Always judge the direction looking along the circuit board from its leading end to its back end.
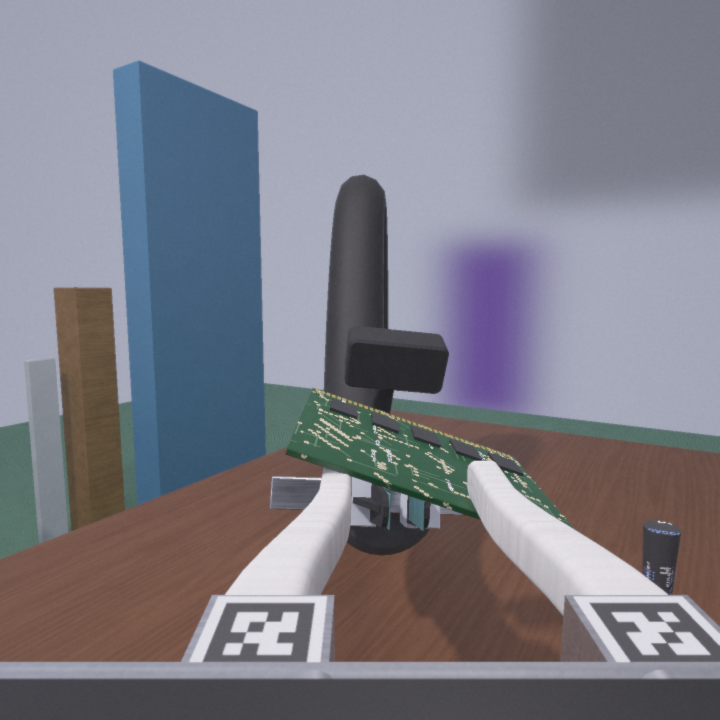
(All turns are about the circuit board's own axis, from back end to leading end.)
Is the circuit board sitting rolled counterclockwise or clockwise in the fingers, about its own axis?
counterclockwise
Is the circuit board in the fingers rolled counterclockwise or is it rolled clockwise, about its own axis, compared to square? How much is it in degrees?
19 degrees counterclockwise
